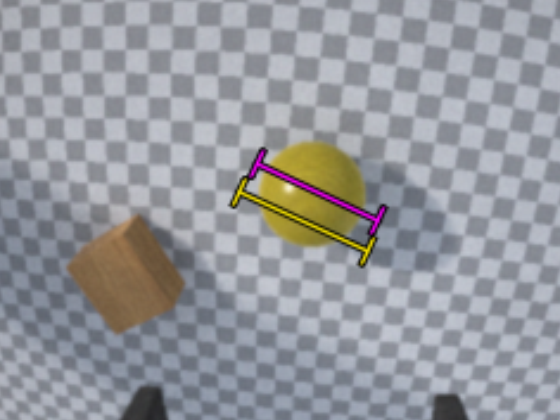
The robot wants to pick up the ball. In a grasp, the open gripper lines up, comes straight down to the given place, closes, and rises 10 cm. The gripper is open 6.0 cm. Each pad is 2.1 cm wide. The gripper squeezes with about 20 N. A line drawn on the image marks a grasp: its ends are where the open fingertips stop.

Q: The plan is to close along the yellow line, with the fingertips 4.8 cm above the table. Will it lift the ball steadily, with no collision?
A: No.
